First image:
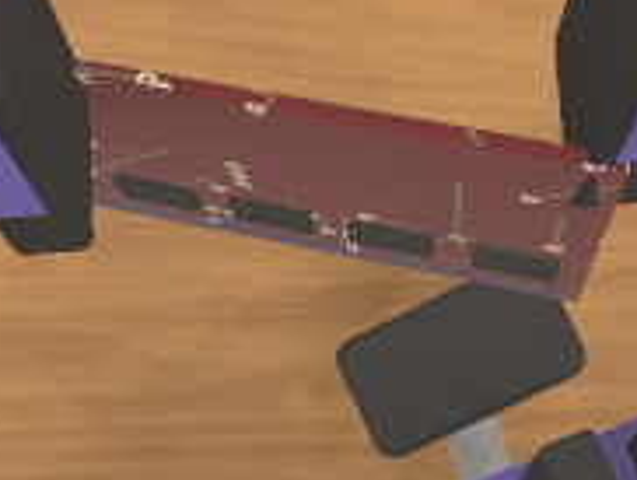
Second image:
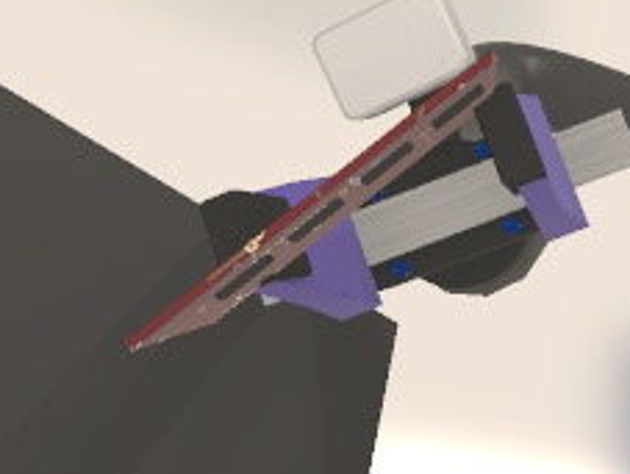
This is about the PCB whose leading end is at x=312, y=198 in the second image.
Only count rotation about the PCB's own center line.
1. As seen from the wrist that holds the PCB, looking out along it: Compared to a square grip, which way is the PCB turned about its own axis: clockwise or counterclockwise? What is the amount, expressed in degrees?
18° clockwise

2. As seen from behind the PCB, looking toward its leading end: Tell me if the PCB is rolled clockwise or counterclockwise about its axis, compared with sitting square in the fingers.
Clockwise
